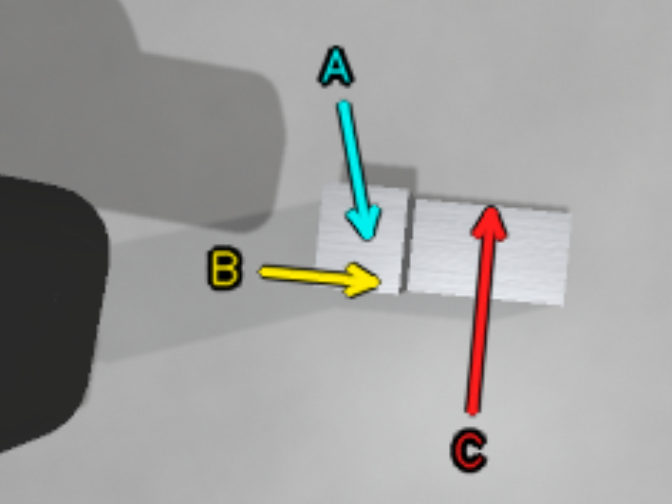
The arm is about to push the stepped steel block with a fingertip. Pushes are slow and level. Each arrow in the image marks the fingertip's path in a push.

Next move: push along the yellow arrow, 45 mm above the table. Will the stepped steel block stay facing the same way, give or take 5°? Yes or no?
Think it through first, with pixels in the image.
The push goes from [264, 271] to [373, 282].
In the image, it goes mostly right.
The center of mass is at [414, 244]. Projected to the push's height, it's at [410, 243].
The push's line passes below the center of mass.
Pushing right, below the center of mass, turns it counterclockwise.
Answer: No
